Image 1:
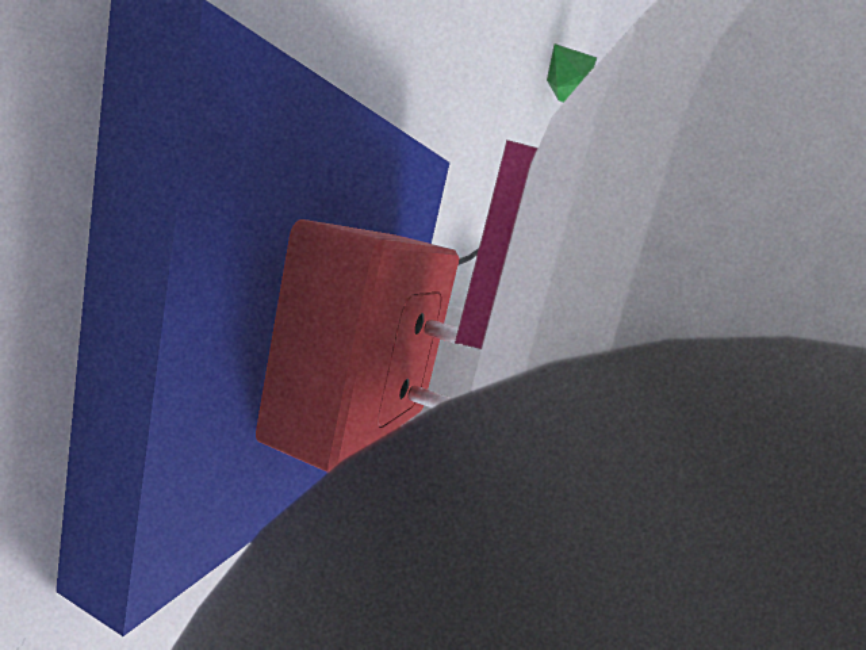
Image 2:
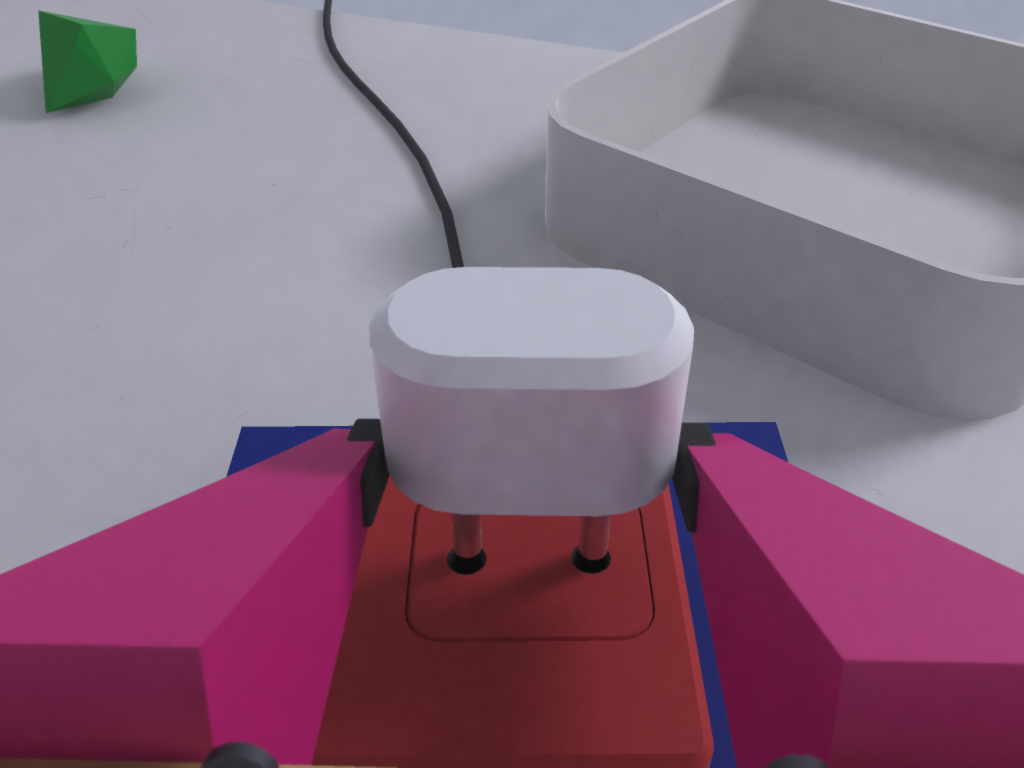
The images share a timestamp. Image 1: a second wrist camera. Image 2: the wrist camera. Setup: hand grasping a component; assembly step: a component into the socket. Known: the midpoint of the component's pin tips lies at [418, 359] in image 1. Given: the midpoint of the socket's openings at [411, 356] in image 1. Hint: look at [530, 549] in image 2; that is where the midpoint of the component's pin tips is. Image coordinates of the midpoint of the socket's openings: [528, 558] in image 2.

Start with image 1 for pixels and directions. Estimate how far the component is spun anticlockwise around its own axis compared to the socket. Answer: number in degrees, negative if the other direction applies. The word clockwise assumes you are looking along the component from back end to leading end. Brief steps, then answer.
Across its leading end, its midline runs from [408, 399] to [428, 319]
Matched to the socket, that would run from [409, 398] to [427, 319]
So it's rolled about 2° clockwise
Answer: -2
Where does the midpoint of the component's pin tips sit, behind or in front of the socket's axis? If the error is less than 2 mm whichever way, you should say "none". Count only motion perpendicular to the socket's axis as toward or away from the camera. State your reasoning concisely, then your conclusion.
Image 1: leading end at [418, 359], socket at [411, 356]
Image 2: leading end at [530, 549], socket at [528, 558]
Let g be the gap along the axis, d the offset away from image 1's camera, and s the offset downward in image 1
s ≈ 0.2 mm
In image 1 it looks 1.9 mm out along the axis: 0.94 g + 0.33 d = 1.9
In image 2 it looks 1.3 mm out along the axis: 0.62 g + 0.76 d - 0.2 s = 1.3
Solving: g = 2.0 mm, d = 0.2 mm
Answer: none
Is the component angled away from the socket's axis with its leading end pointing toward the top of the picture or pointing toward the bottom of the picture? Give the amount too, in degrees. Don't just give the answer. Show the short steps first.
Leading end at [418, 359]
10 mm back along its center line: [452, 370]
If it were straight, that would be at [452, 370]
The difference has a component of 0.0 px toward the top of the picture
At about 3.74 px/mm, that's 0.0 / 3.74 = 0.0 mm
Its back end leans asin(0.0 / 10) = 0° that way
Answer: 0°
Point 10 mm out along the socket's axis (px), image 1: [445, 367]
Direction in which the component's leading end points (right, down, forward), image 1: [-0.91, -0.28, 0.31]
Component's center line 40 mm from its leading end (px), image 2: [530, 343]
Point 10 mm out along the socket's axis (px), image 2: [528, 515]
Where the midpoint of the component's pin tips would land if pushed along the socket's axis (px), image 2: [530, 557]
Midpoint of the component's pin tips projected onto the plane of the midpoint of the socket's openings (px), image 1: [412, 357]
